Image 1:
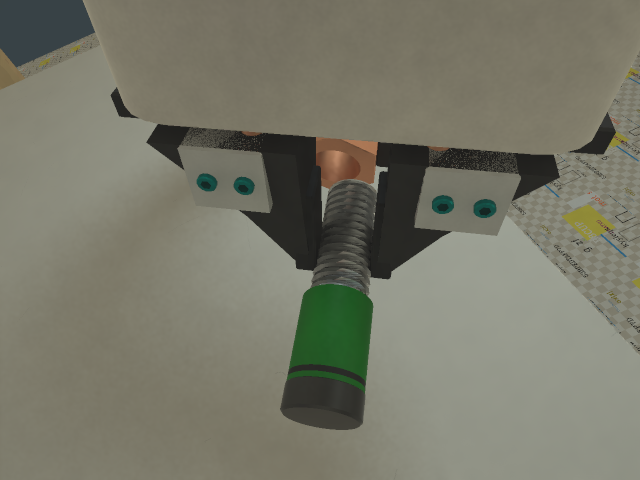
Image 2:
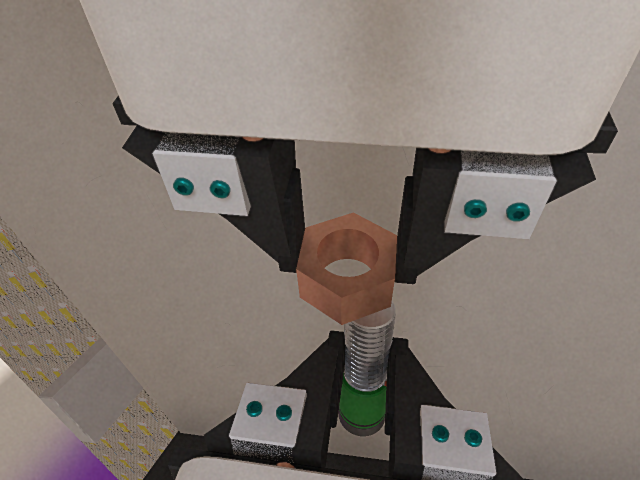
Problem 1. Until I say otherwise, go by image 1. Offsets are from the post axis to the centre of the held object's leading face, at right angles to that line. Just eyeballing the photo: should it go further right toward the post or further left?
It should go further right.
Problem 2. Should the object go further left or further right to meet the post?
right
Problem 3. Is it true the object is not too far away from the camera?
No
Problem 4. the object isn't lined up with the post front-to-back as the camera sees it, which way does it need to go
forward, toward the camera
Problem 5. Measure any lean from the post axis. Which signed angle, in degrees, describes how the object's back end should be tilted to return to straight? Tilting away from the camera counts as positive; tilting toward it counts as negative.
+7°
